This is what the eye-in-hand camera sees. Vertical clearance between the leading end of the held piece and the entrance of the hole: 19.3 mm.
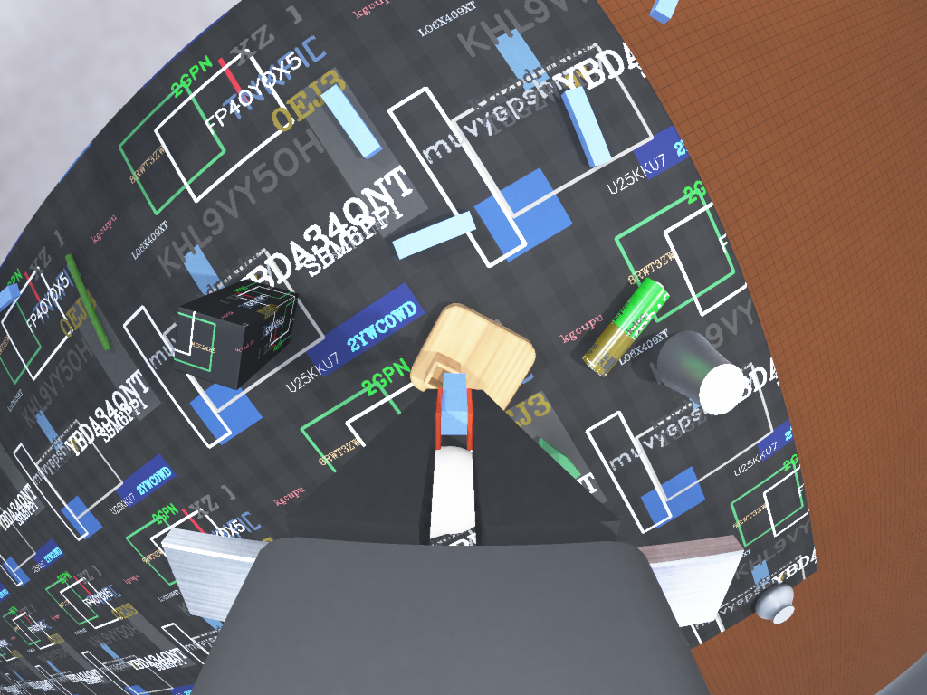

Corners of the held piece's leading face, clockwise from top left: (444, 372), (465, 373), (465, 393), (443, 393)
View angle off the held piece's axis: 21°
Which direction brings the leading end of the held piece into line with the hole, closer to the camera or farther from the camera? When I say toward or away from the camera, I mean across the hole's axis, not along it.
Farther
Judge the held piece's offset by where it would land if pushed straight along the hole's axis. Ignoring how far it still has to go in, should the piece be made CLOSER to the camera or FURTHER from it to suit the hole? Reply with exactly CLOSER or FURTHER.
FURTHER
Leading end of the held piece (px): (454, 383)
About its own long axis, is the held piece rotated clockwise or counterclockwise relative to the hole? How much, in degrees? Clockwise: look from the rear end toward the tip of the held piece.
27° counterclockwise
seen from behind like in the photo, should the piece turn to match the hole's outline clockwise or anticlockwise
clockwise
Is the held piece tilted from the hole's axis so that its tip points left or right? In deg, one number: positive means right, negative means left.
0
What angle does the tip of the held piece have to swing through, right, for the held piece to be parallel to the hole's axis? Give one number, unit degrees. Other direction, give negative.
0
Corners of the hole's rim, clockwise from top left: (437, 366), (456, 375), (446, 392), (428, 383)
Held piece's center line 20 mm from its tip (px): (454, 403)
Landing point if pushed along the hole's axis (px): (454, 366)
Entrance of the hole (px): (442, 379)
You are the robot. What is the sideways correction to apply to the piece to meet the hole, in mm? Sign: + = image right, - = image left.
-5 mm
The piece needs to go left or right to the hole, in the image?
Left
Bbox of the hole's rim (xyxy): [428, 366, 456, 392]
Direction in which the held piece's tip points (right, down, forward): [-0.01, -0.29, 0.96]
